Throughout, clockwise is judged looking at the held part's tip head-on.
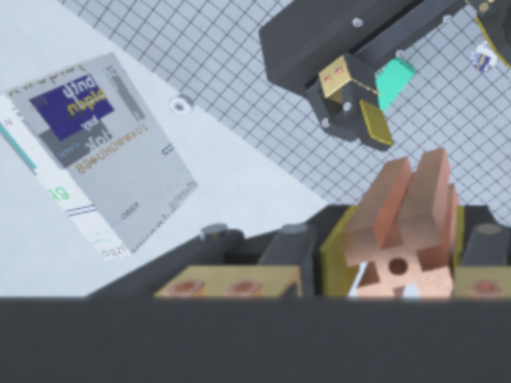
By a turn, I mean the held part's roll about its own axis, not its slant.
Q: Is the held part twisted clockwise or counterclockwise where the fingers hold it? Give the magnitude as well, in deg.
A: 15° clockwise

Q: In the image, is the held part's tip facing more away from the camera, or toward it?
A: away
